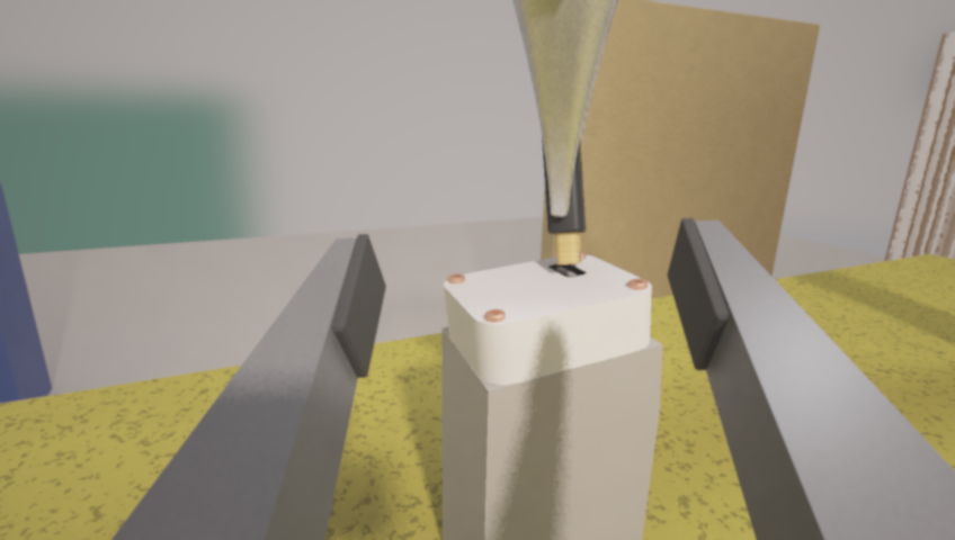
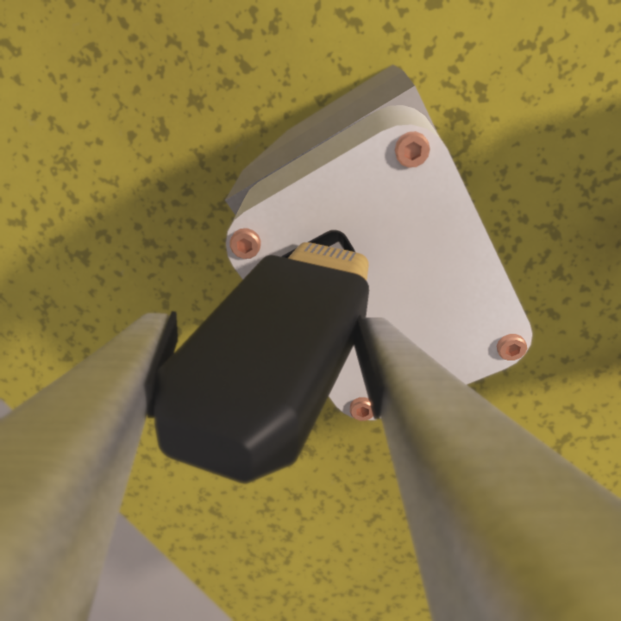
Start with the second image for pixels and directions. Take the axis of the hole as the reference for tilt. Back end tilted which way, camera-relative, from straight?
Away from the camera.

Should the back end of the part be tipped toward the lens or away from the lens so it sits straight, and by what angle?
Toward the lens, 4°

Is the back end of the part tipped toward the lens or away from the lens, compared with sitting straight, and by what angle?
Away from the lens, 4°

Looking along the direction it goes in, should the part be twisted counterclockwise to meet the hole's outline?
Yes.

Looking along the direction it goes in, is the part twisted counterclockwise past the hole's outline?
No.

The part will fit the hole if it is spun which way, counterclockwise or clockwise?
counterclockwise

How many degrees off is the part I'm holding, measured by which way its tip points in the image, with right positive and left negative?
17°

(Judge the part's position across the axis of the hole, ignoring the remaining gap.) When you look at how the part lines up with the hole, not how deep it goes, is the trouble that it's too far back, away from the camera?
No

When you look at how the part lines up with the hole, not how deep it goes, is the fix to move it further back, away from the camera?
Yes

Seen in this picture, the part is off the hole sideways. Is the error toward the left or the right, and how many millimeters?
Toward the right, 3 mm

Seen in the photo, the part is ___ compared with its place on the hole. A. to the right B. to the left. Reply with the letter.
A
